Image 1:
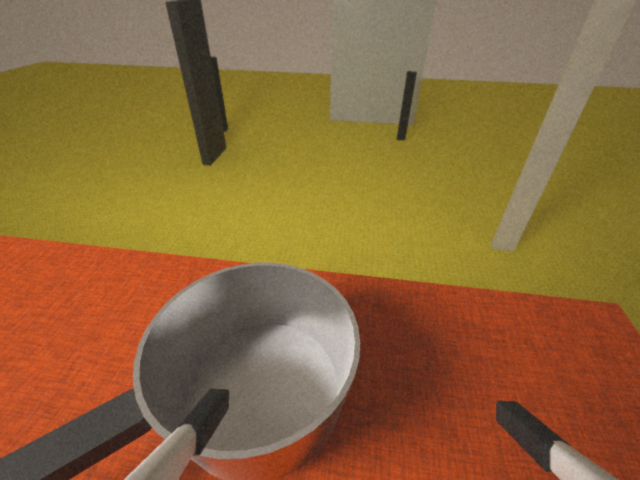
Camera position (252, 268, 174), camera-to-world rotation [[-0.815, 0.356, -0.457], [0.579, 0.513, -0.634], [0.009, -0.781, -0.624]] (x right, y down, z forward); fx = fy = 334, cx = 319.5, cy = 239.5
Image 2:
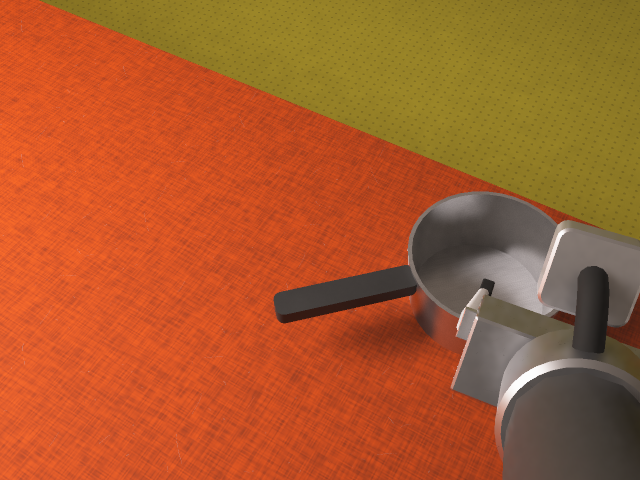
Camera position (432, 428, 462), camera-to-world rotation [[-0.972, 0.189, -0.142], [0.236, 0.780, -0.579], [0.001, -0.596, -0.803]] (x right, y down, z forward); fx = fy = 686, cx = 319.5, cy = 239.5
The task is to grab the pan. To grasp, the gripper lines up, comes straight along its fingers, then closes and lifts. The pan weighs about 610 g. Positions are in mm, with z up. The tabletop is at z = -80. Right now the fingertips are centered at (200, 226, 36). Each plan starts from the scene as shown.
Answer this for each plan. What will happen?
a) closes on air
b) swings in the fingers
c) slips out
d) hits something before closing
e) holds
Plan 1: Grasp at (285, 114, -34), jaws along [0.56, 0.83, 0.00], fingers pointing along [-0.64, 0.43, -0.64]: d
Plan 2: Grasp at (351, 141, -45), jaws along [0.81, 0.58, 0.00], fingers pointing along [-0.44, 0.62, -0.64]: c
